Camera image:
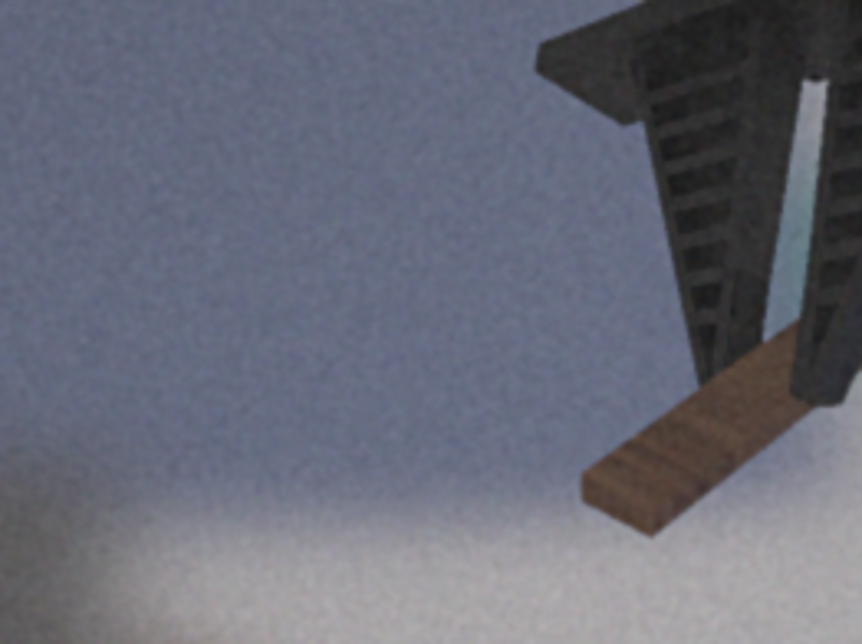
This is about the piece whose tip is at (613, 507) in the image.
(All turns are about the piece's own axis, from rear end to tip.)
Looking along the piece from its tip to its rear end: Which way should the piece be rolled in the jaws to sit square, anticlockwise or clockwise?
Anticlockwise

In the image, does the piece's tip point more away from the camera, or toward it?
Toward

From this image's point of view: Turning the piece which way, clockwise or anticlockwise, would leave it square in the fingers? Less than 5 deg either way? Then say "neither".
Anticlockwise

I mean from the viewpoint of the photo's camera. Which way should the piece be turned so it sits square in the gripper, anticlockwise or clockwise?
Anticlockwise

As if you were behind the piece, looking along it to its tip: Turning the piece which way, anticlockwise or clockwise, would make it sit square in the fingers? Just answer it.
Clockwise
